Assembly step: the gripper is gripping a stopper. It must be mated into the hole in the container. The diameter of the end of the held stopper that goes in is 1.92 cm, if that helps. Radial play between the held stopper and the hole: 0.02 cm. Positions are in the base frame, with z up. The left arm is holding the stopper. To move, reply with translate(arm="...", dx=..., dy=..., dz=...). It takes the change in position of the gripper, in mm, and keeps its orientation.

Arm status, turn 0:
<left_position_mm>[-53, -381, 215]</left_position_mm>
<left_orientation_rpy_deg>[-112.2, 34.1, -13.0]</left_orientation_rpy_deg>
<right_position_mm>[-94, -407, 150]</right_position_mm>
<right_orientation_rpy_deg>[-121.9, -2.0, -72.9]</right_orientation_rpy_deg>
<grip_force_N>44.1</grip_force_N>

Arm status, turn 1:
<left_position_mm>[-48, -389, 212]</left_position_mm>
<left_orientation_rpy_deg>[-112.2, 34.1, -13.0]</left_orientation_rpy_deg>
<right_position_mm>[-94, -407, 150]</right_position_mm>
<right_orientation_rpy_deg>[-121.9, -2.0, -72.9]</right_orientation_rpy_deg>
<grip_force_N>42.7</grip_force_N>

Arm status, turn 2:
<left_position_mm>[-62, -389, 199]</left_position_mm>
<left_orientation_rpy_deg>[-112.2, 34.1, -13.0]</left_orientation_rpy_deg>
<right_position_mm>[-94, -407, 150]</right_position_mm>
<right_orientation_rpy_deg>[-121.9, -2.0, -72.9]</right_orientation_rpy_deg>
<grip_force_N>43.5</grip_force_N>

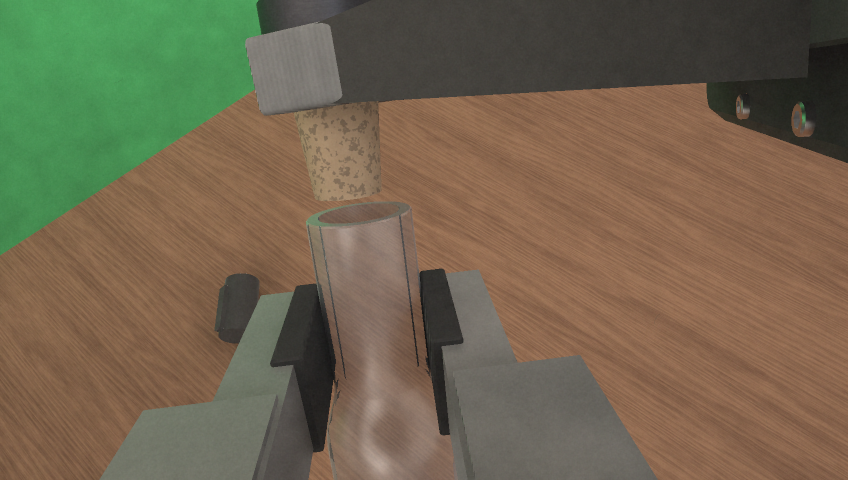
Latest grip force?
43.5 N
